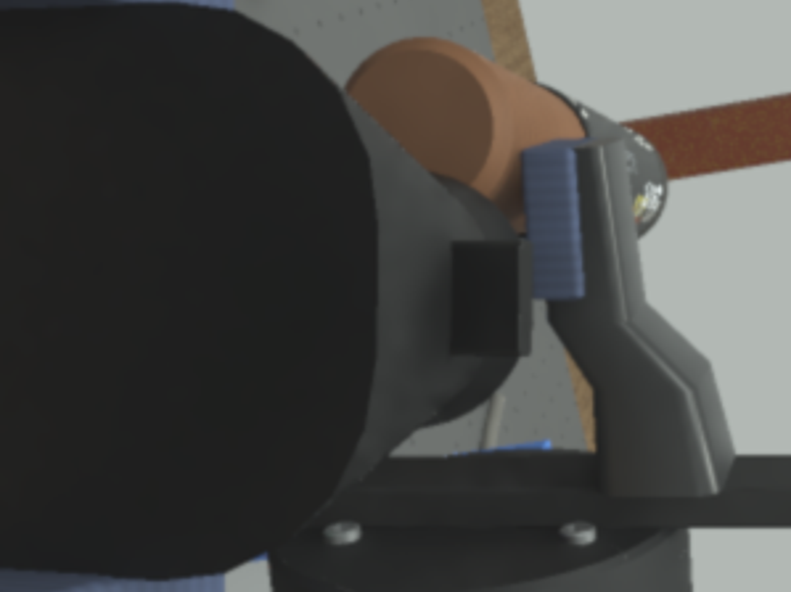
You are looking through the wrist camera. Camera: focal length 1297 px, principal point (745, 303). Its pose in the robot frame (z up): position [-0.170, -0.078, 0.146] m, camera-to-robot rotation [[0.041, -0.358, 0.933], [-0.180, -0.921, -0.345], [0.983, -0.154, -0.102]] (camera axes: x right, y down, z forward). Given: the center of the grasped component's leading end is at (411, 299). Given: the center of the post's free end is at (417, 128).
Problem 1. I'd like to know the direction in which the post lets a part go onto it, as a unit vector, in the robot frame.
[0.94, -0.34, 0.01]
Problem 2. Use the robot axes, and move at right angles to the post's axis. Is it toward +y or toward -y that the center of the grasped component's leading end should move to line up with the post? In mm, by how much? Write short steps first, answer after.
Move toward the bottom of the picture ≈ -21.9 mm, along [-0.33, -0.90, -0.28]
Move further from the camera ≈ 3.1 mm, along [0.11, 0.26, -0.96]
y: -21.9 × -0.9 + 3.1 × 0.26 = 20.5 mm
So: 20.5 mm +y
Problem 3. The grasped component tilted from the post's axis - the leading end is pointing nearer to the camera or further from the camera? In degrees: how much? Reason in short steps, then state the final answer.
Leading end at (411, 299)
50 mm back along its center line: (162, 292)
If it were straight, that would be at (206, 310)
The difference has a component of 46.9 px further from the camera
At about 10.56 px/mm, that's 46.9 / 10.56 = 4.4 mm
Its rear end leans asin(4.4 / 50) = 5° that way, so its leading end points nearer to the camera
So: 5° nearer
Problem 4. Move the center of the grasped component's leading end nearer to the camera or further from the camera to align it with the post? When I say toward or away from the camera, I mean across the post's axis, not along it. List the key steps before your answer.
Leading end at (411, 299), post at (417, 128)
Gap along the axis ≈ 3.0 mm
Pushed straight on, it lands at (420, 298)
Its miss has a component of 23.3 px nearer to the camera
Scale that way ≈ 7.44 px/mm
Offset = 23.3 / 7.44 = 3.1 mm
So: Further
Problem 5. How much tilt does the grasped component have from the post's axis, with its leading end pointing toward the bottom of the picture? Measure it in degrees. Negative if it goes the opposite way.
1
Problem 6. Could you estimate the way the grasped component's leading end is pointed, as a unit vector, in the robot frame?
[0.92, -0.38, 0.09]
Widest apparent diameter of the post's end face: 158 px
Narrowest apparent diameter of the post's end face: 151 px
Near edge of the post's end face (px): (492, 137)
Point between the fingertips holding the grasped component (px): (139, 291)
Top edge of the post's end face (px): (426, 50)
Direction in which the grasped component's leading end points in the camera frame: [0.20, 0.01, 0.98]
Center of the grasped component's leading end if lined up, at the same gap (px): (408, 125)
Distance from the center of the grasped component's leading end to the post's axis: 22.1 mm
